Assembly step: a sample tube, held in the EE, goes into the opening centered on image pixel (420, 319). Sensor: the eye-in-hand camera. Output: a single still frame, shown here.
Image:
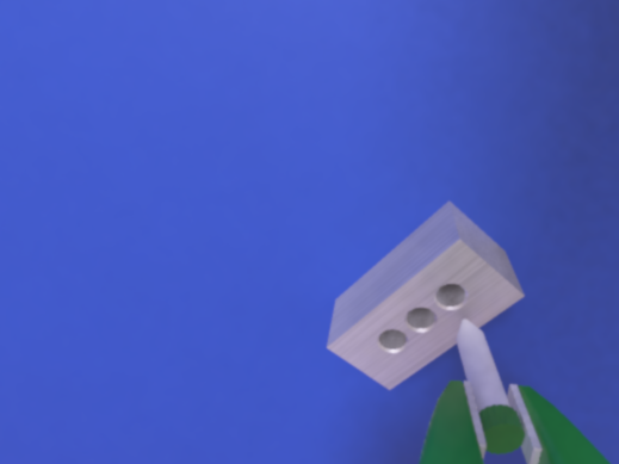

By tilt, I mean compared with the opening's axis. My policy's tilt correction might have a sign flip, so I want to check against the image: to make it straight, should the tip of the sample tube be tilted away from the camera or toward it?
The tip should be tilted toward the camera.

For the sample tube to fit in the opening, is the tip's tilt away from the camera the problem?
Yes

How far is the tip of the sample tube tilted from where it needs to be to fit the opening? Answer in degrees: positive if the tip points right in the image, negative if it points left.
-4°

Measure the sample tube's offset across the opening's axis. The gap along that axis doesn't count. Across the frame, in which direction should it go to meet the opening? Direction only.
left

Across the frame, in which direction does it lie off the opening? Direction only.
right
